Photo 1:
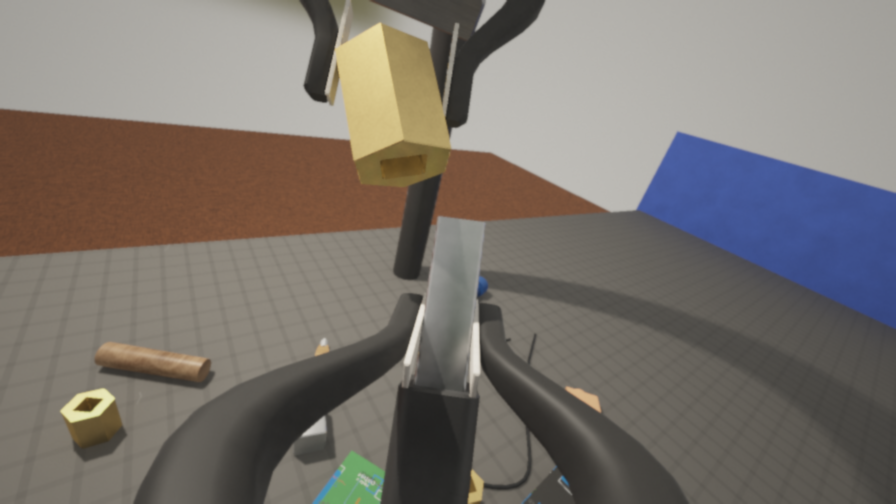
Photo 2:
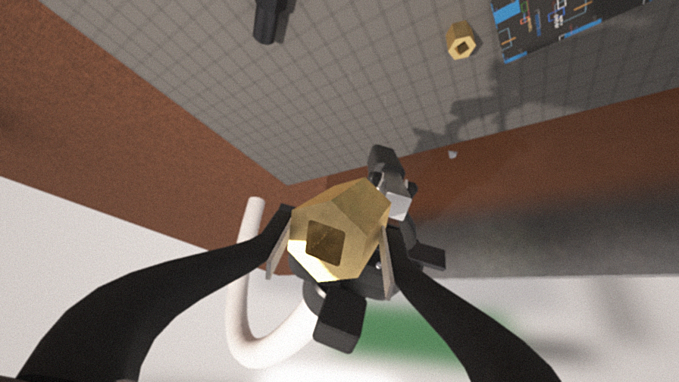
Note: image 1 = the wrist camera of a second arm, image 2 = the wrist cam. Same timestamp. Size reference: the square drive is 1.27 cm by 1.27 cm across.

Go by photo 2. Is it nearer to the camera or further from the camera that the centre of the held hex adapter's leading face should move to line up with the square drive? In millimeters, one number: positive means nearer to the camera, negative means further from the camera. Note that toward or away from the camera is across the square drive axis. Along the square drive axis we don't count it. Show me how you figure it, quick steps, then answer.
Photo 2: leading end at [358, 209], square drive at [395, 206]
Photo 1: leading end at [403, 167], square drive at [460, 225]
Let g be the gap along the axis, d the offset away from photo 2's camera, and s the offset to the right in photo 2
s ≈ -16.7 mm
In photo 2 it looks -2.8 mm out along the axis: 0.42 g + 0.9 d + 0.13 s = -2.8
In photo 1 it looks 14.4 mm out along the axis: 0.96 g + 0.24 d - 0.12 s = 14.4
Solving: g = 14.8 mm, d = -7.6 mm
=> -7.6
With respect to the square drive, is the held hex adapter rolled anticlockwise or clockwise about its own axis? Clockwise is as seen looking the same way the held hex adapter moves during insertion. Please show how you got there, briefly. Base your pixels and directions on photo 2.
Across its leading end, its midline runs from [331, 201] to [387, 218]
Matched to the square drive, that would run from [332, 198] to [386, 222]
So it's rolled about 7° anticlockwise
=> anticlockwise
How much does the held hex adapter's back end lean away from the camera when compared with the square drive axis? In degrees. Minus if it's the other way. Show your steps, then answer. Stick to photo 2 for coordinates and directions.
Leading end at [358, 209]
30 mm back along its center line: [329, 238]
If it were straight, that would be at [358, 248]
The difference has a component of 10.6 px nearer to the camera
At about 2.62 px/mm, that's 10.6 / 2.62 = 4.0 mm
Its back end leans asin(4.0 / 30) = 8° that way, so its leading end points further from the camera
=> -8
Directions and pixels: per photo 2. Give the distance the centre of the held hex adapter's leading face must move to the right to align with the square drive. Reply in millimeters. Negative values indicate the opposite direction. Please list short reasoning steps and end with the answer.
Leading end at [358, 209], square drive at [395, 206]
Gap along the axis ≈ 14.9 mm
Pushed straight on, it lands at [359, 197]
Its miss has a component of 34.4 px to the left
Scale that way ≈ 2.06 px/mm
Offset = 34.4 / 2.06 = 16.7 mm
=> 16.7
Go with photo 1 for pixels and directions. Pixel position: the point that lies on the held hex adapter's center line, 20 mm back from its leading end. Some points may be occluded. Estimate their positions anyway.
[391, 105]
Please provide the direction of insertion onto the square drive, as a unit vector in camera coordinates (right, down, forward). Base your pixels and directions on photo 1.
[-0.13, 0.97, -0.19]
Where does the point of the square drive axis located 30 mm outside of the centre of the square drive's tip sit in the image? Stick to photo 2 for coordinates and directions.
[404, 238]
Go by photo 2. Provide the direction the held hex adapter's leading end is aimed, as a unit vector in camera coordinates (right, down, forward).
[0.39, -0.25, 0.88]
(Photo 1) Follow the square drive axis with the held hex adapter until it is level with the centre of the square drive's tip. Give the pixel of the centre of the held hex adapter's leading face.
[395, 216]
